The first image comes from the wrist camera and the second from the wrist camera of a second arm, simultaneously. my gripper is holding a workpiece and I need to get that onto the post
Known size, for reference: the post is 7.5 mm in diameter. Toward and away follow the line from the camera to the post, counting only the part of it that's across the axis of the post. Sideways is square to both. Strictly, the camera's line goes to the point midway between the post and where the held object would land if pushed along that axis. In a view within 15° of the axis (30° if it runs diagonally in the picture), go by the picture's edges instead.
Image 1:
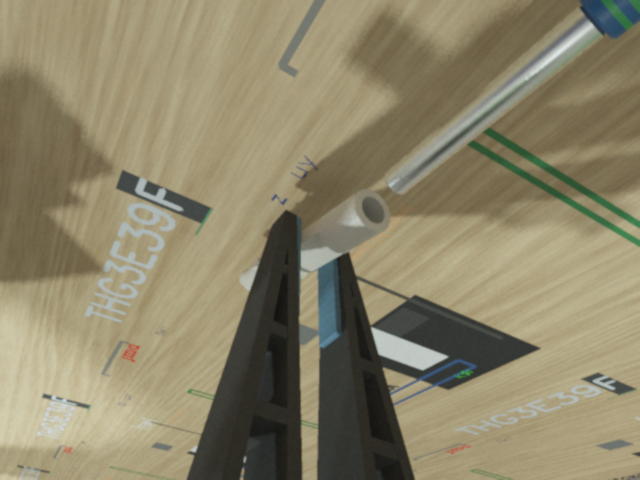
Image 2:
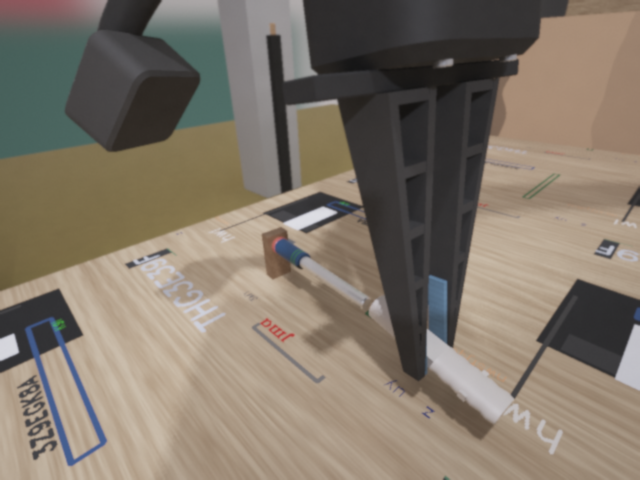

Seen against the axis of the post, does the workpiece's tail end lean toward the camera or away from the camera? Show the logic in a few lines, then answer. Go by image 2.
Leading end at (377, 305)
50 mm back along its center line: (466, 379)
If it were straight, that would be at (470, 367)
The difference has a component of 4.2 px away from the camera
At about 0.77 px/mm, that's 4.2 / 0.77 = 5.5 mm
Its tail end leans asin(5.5 / 50) = 6° that way, so its leading end points toward the camera
So: Away

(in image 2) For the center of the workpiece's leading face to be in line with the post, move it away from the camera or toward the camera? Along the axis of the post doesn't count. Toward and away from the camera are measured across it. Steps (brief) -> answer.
Image 2: leading end at (377, 305), post at (366, 304)
Image 1: leading end at (373, 209), post at (393, 184)
Let g be the gap along the axis, d the offset away from image 2's camera, and s the offset downward in image 2
s ≈ -2.4 mm
In image 2 it looks 4.9 mm out along the axis: 0.84 g + 0.54 d = 4.9
In image 1 it looks 8.5 mm out along the axis: 0.88 g - 0.47 d - 0.07 s = 8.5
Solving: g = 7.8 mm, d = -3.1 mm
So: Away

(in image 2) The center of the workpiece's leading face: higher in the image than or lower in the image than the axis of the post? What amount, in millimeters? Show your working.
Leading end at (377, 305), post at (366, 304)
Gap along the axis ≈ 7.8 mm
Pushed straight on, it lands at (366, 298)
Its miss has a component of 4.8 px up in the image
Scale that way ≈ 1.96 px/mm
Offset = 4.8 / 1.96 = 2.4 mm
So: 2.4 mm higher
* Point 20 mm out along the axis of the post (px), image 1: (346, 222)
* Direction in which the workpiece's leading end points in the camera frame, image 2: [-0.62, -0.47, 0.62]
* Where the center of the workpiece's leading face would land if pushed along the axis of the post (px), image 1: (393, 193)

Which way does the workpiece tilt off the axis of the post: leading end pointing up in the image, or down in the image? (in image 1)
Down
